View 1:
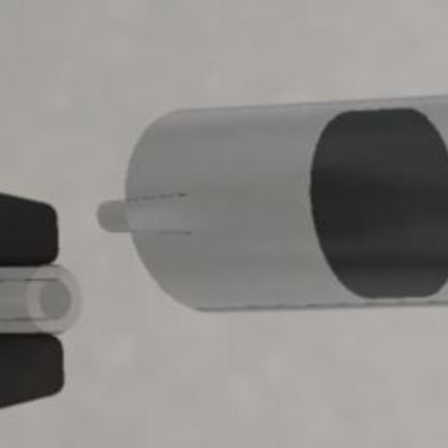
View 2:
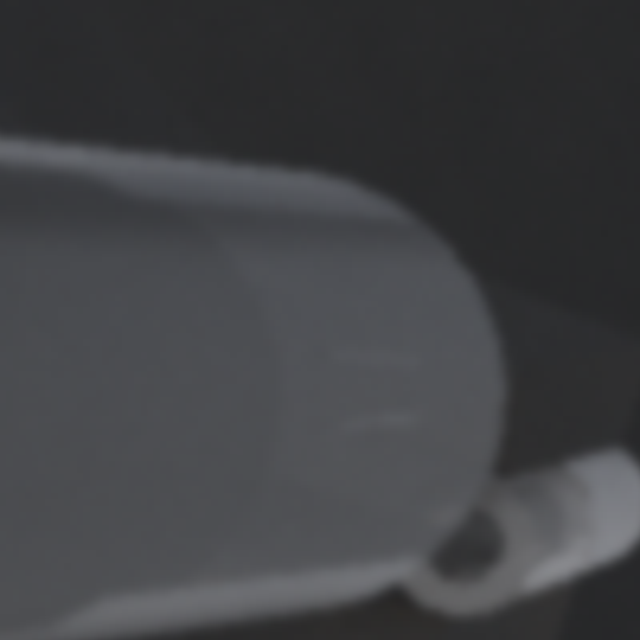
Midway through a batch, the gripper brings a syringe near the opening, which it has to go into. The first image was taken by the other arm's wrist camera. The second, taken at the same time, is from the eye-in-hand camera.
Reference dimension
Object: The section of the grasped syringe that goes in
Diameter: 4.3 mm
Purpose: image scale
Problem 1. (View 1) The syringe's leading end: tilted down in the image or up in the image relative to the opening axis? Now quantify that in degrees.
Down, 1°
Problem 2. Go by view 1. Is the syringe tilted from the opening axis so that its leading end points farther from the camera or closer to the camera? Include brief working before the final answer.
If it were straight, the syringe would be seen about 55° from end-on
It's seen about 47° from end-on
Its rear end leans 55 - 47 = 8° closer to the camera, so its leading end points farther from the camera
Answer: Farther
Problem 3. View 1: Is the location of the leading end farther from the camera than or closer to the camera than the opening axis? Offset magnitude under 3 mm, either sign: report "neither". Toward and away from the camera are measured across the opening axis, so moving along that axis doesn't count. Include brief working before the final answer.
View 1: leading end at (110, 216), opening at (55, 299)
View 2: leading end at (406, 389), opening at (461, 544)
Let g be the gap along the axis, d the offset away from view 1's camera, and s the offset downward in view 1
s ≈ -9.3 mm
In view 1 it looks 5.0 mm out along the axis: 0.8 g + 0.61 d + 0.03 s = 5.0
In view 2 it looks -0.5 mm out along the axis: 0.33 g - 0.76 d + 0.55 s = -0.5
Solving: g = 8.4 mm, d = -2.4 mm
Answer: neither
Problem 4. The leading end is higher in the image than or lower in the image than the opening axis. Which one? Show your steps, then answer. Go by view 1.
Leading end at (110, 216), opening at (55, 299)
Gap along the axis ≈ 8.4 mm
Pushed straight in, it lands at (31, 217)
Its miss has a component of 82.4 px up in the image
Scale that way ≈ 8.86 px/mm
Offset = 82.4 / 8.86 = 9.3 mm
Answer: Higher
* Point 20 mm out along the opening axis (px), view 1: (234, 296)
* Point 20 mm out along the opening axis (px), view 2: (323, 592)
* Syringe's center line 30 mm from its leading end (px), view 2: (57, 395)
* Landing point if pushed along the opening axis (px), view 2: (460, 378)
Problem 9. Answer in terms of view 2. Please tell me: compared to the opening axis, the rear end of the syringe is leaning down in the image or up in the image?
Up
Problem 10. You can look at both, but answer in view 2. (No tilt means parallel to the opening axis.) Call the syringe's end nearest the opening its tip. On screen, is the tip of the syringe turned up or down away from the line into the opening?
down
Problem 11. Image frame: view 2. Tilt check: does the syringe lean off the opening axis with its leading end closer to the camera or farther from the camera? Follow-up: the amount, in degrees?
Closer, 7°
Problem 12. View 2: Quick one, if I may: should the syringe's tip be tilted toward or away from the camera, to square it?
Away
